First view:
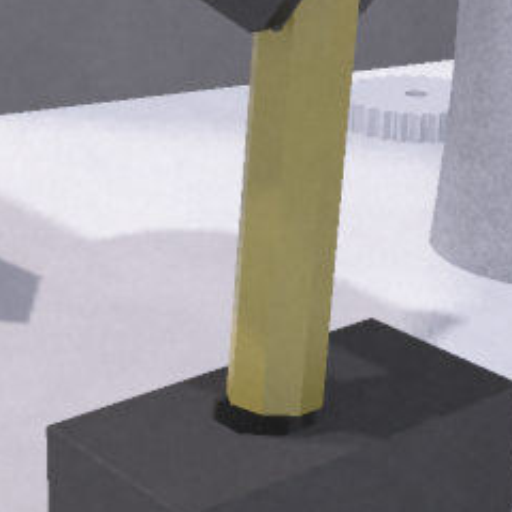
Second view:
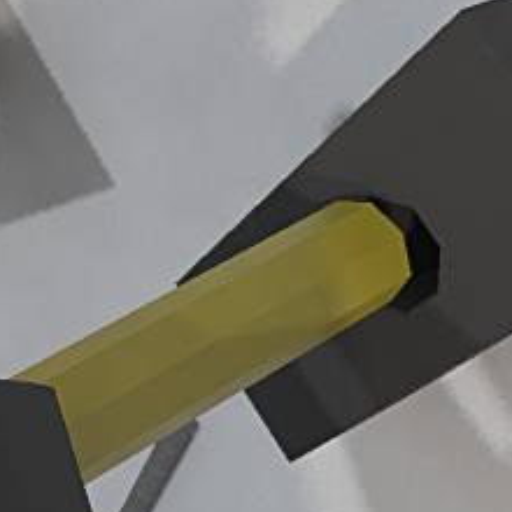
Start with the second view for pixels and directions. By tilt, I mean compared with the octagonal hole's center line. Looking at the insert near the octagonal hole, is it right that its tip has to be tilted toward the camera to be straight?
No
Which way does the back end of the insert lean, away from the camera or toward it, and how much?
Away from the camera, 6 degrees.
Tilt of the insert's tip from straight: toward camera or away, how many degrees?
Toward, 6°
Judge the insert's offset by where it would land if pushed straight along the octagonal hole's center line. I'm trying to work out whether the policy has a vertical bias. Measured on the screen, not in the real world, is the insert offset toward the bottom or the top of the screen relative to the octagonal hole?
Top
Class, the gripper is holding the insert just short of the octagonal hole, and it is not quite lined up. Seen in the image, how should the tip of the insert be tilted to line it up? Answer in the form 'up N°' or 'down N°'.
down 4°
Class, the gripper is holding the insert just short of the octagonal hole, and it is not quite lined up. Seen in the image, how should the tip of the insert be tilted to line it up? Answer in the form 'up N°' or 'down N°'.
down 4°
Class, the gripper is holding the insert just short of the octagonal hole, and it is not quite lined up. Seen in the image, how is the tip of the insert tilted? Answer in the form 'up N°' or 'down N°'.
up 4°
